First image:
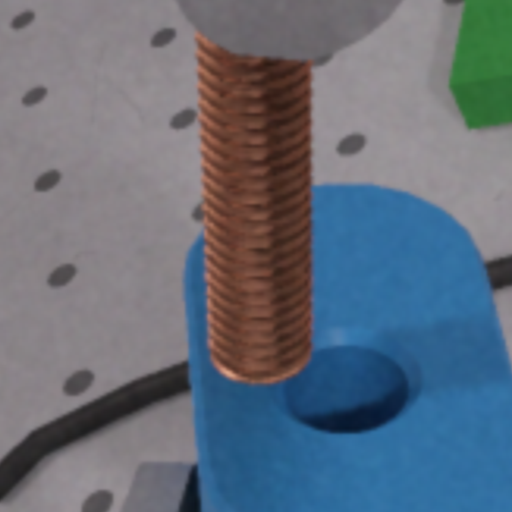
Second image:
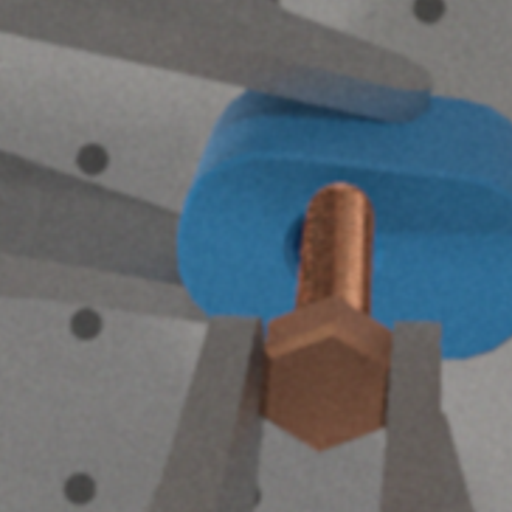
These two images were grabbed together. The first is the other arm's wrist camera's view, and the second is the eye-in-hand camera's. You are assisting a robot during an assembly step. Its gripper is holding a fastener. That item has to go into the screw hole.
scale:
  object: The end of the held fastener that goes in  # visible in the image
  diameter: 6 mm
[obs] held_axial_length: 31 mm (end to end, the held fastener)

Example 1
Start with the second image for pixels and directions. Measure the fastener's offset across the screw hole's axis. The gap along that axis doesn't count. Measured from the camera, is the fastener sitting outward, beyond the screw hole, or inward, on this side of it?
Inward
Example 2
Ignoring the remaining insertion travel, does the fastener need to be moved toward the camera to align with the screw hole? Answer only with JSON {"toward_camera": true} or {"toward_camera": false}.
{"toward_camera": false}
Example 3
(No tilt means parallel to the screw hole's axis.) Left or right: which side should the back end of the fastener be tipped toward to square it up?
Left
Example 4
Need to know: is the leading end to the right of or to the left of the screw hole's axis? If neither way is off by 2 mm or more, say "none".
none
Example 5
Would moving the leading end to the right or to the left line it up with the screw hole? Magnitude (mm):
0 mm
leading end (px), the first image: [261, 353]
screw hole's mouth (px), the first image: [345, 379]
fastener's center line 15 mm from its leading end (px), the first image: [256, 137]
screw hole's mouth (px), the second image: [333, 251]
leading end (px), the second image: [340, 213]
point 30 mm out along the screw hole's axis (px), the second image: [304, 421]
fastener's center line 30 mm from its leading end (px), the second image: [326, 388]
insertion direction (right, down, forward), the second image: [0.02, -0.38, 0.92]
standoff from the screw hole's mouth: 2 mm
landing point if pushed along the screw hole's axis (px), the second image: [342, 202]
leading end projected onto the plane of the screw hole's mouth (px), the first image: [262, 382]
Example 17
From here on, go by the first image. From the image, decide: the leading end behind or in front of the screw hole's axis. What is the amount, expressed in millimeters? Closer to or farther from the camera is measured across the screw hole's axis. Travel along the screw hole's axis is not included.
0 mm
